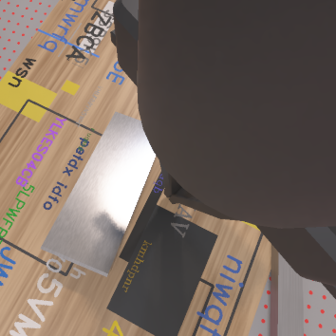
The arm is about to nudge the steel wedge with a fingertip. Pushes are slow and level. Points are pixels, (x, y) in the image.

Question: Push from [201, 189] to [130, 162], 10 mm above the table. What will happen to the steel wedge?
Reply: It slides, and turns counterclockwise by about 20° (seen from above).
